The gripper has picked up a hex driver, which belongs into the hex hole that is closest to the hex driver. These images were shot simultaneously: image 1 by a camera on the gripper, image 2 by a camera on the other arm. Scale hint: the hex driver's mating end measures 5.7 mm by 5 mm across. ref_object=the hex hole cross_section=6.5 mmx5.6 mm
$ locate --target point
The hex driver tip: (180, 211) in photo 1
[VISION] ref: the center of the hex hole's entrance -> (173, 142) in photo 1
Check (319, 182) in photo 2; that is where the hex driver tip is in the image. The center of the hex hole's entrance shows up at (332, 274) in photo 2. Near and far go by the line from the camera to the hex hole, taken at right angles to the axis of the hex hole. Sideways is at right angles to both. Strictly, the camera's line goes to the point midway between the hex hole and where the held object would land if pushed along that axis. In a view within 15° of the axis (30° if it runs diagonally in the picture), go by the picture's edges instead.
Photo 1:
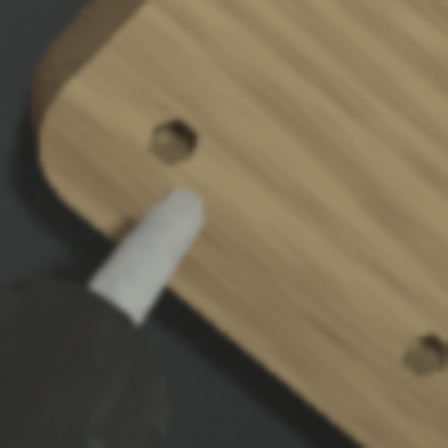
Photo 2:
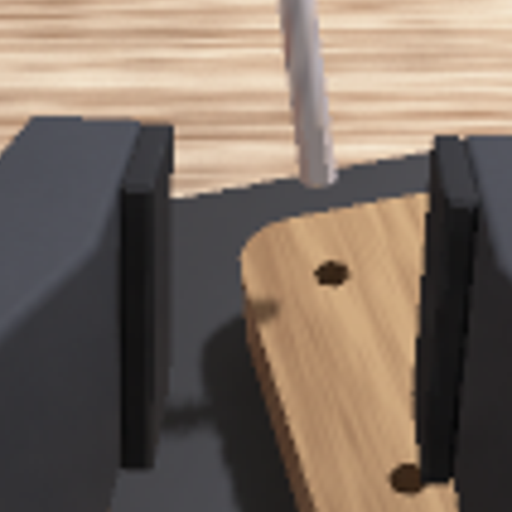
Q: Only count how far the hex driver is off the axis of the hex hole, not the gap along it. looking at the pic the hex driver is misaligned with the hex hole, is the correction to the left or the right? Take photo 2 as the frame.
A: to the right

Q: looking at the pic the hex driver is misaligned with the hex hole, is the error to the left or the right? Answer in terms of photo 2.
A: to the left

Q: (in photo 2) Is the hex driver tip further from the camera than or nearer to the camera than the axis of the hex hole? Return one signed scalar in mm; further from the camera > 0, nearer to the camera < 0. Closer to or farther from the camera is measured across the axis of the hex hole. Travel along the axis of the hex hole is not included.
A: 0.7

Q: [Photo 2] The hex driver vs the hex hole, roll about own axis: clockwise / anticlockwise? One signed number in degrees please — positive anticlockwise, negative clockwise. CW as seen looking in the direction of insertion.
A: 23

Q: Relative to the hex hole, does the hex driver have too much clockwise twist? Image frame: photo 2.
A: No.

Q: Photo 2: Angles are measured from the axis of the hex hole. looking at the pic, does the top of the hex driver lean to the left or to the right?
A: left

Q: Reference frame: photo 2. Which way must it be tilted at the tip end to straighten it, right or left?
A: left

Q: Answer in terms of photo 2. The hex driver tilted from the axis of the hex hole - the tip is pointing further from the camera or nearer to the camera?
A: nearer
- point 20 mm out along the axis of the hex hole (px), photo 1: (197, 209)
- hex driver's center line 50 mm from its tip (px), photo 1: (109, 310)
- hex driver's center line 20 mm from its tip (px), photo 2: (303, 61)
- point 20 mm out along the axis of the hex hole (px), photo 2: (330, 184)
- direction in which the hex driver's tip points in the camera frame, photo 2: [0.12, 0.94, 0.32]
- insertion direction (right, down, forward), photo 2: [0.04, 0.78, 0.63]
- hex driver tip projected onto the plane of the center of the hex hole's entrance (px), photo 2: (321, 271)
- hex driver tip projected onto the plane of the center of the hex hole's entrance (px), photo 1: (158, 145)

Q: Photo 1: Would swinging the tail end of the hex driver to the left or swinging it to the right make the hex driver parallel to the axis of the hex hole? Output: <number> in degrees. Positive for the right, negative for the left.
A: 10
